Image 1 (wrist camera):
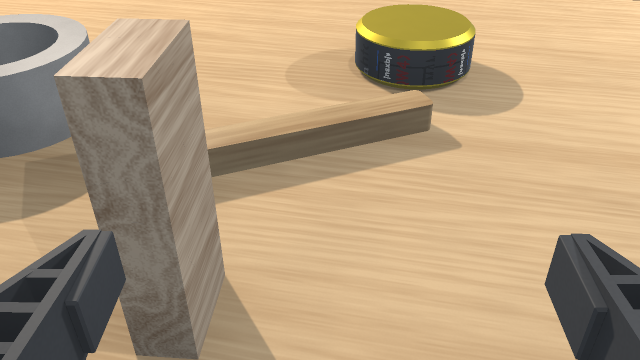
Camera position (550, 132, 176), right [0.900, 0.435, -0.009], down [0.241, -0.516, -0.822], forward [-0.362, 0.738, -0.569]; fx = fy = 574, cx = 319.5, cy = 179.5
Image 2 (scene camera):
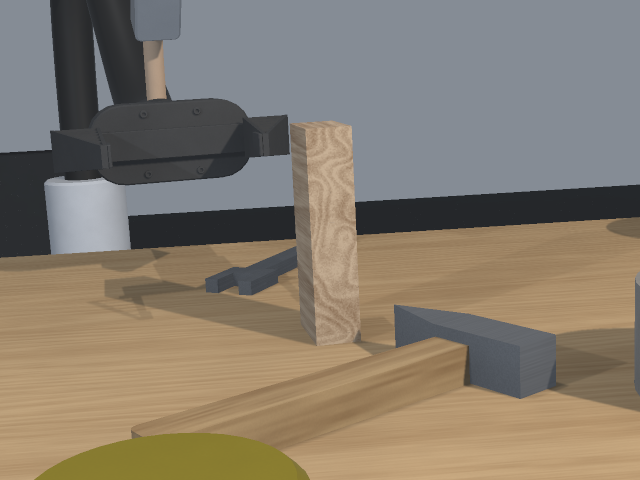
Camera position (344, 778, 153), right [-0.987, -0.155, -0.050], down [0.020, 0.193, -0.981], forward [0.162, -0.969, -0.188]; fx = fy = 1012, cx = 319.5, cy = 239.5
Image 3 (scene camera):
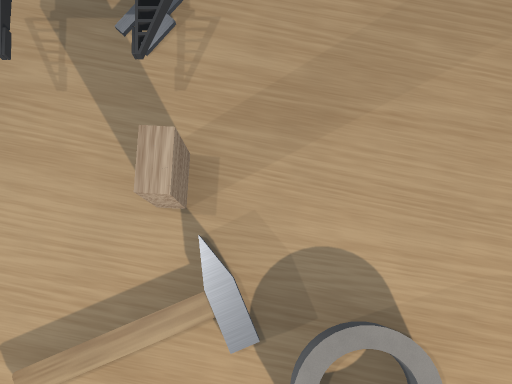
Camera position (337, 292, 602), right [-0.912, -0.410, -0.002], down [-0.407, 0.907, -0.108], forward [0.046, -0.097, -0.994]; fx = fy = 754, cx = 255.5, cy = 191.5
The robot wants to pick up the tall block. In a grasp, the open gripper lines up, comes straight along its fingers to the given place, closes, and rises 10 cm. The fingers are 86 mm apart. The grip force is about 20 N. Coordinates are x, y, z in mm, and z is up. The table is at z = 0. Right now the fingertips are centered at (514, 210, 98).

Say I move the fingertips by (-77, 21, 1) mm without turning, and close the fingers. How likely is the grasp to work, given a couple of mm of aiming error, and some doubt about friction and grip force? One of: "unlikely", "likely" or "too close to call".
too close to call

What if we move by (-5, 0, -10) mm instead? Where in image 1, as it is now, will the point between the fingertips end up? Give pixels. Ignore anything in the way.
(310, 284)

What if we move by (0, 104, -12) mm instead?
(458, 99)

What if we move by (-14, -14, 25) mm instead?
(223, 171)
